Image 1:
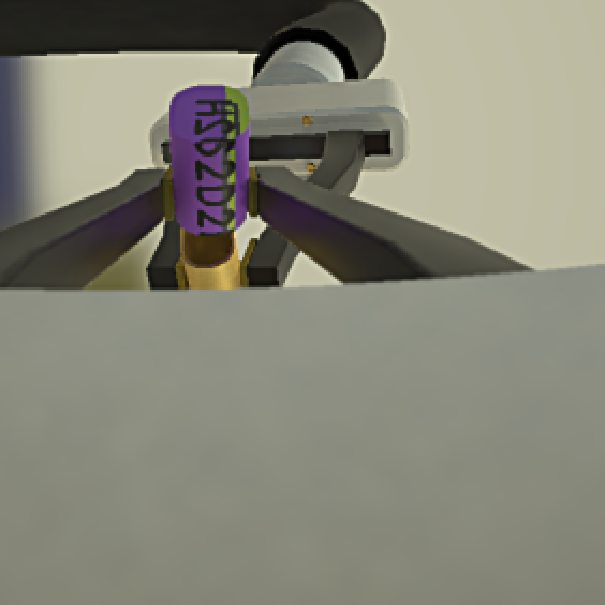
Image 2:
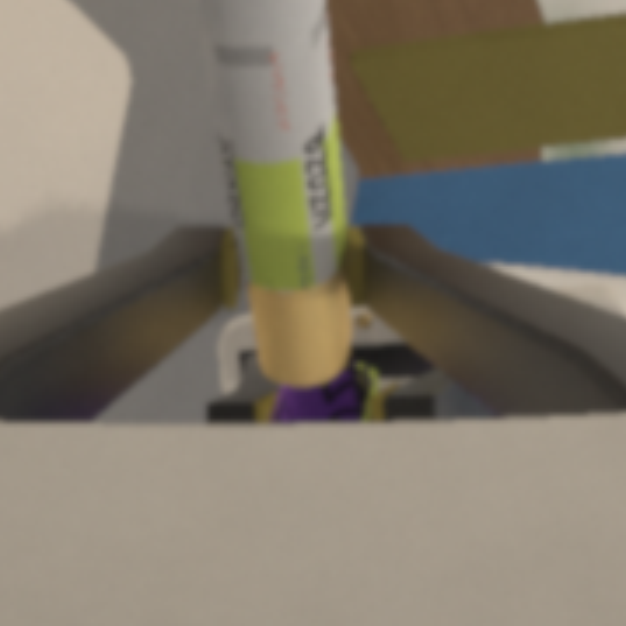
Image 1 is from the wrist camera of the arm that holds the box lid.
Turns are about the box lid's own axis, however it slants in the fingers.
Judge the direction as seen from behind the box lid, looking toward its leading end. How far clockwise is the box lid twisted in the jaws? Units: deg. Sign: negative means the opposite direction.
0
